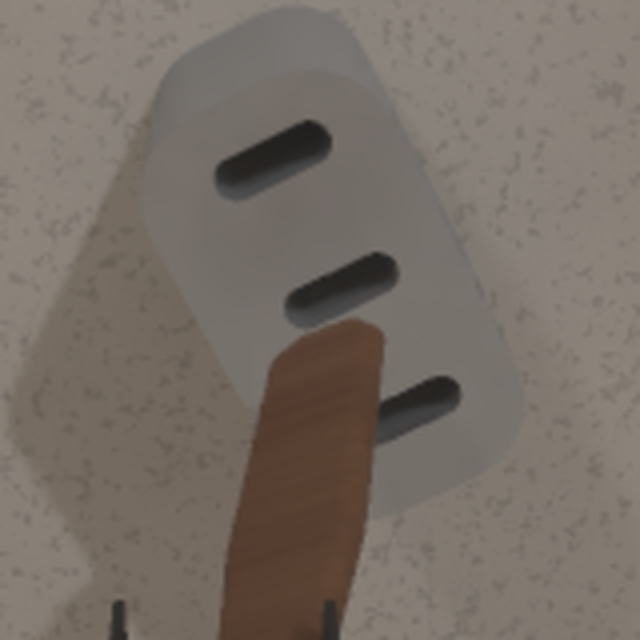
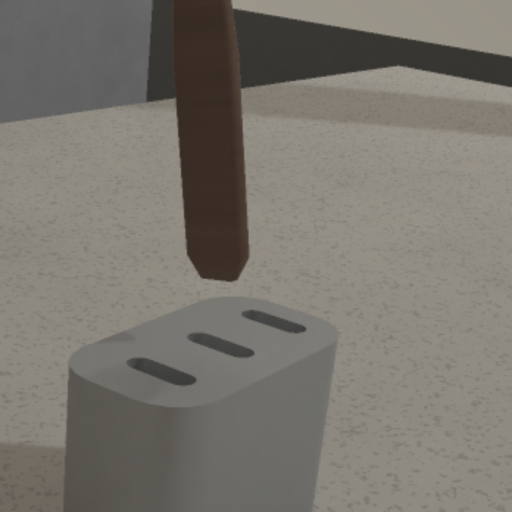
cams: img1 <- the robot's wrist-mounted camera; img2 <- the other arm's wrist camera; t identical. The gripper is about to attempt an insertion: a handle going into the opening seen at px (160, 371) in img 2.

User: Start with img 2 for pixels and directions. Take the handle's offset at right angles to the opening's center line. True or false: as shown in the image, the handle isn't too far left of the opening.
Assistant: True

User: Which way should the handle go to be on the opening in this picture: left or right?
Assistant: left

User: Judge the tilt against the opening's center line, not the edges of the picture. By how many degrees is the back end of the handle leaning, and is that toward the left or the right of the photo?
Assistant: 8.8°, toward the left.

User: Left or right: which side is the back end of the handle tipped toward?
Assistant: Left

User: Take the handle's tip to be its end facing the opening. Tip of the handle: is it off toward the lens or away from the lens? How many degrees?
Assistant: Toward the lens, 4.5°

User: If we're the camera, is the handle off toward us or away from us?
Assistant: away from us

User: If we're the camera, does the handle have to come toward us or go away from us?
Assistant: toward us
